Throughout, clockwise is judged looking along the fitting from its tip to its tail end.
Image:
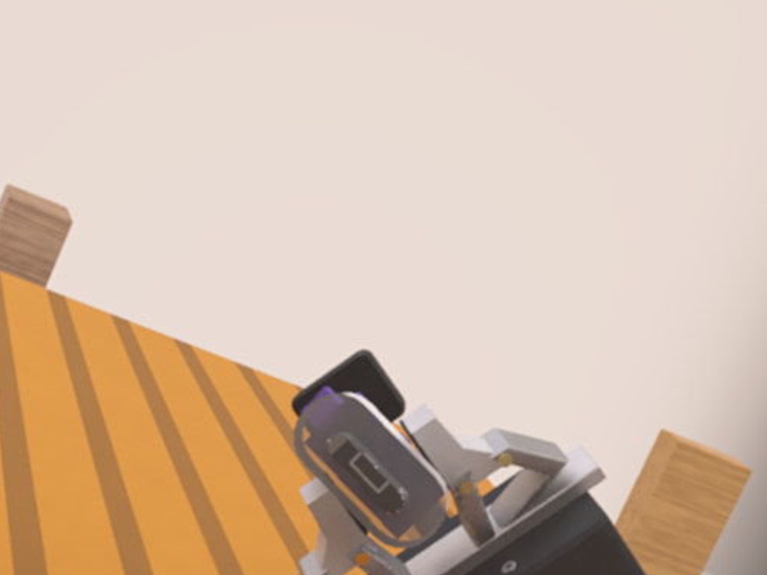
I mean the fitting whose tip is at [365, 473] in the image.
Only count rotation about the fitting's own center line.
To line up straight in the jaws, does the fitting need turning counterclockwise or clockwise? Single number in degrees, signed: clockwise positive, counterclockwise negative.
+10

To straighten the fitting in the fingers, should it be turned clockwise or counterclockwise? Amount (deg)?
10° clockwise
